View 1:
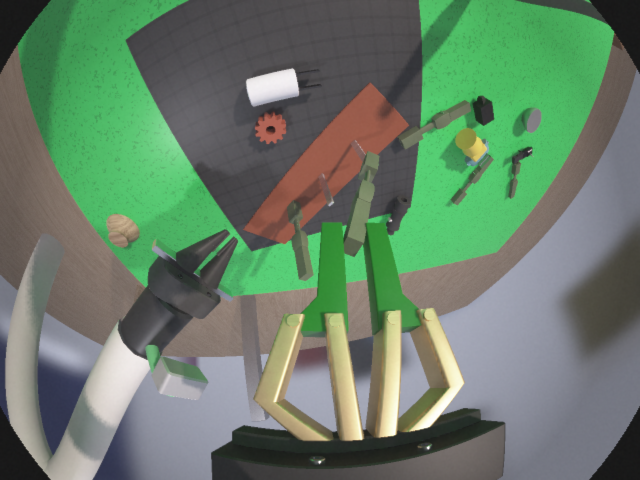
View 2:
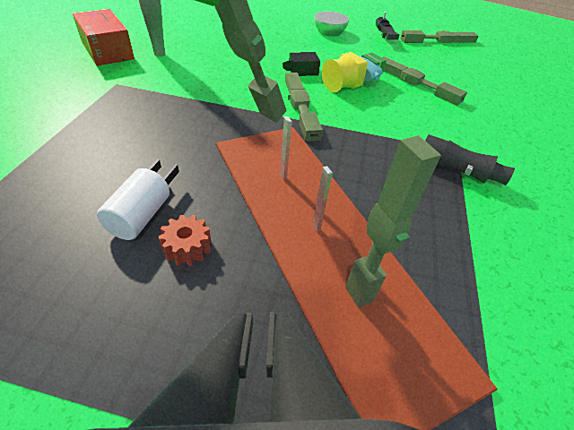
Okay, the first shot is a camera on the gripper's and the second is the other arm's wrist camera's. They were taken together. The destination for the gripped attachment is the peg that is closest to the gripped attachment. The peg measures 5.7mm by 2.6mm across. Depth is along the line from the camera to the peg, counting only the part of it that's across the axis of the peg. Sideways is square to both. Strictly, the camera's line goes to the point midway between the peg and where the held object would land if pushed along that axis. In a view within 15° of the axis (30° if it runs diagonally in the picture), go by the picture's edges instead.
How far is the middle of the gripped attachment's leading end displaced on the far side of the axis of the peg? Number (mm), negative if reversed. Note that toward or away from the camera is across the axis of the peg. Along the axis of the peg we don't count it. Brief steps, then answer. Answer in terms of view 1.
View 1: leading end at (370, 160), peg at (370, 167)
View 2: leading end at (273, 112), peg at (288, 118)
Let g be the gap along the axis, d the offset away from view 1's camera, and s the offset to the right in view 1
s ≈ 3.6 mm
In view 1 it looks -4.7 mm out along the axis: 0.65 g + 0.76 d - 0.01 s = -4.7
In view 2 it looks -8.8 mm across the axis (right is positive): 0.97 d - 0.24 s = -8.8
Solving: g = 2.4 mm, d = -8.2 mm
=> -8.2
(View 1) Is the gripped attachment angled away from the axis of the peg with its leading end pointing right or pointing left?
right
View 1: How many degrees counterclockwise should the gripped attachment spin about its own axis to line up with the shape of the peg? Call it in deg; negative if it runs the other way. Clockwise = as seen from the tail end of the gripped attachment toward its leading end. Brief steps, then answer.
Across its leading end, its midline runs from (364, 157) to (376, 162)
Matched to the peg, that would run from (366, 155) to (374, 164)
So it's rolled about 26° counterclockwise
=> -26
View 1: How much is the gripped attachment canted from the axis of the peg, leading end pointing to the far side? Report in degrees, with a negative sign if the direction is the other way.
20
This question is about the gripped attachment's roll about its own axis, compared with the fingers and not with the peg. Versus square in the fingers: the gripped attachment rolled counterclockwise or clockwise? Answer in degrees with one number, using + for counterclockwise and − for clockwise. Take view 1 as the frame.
-15
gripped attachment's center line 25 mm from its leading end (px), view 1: (367, 174)
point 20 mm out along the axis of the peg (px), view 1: (379, 181)
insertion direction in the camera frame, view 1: [-0.19, -0.77, 0.61]
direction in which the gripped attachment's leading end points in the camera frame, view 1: [0.27, -0.70, 0.66]
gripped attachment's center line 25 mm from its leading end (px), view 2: (262, 83)
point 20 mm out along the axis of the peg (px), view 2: (290, 86)
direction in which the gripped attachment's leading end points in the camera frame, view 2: [0.19, 0.34, 0.92]
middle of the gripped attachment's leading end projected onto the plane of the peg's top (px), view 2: (273, 115)
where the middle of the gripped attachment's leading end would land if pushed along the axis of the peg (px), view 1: (369, 158)
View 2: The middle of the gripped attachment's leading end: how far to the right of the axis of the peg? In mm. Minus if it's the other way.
-8.7
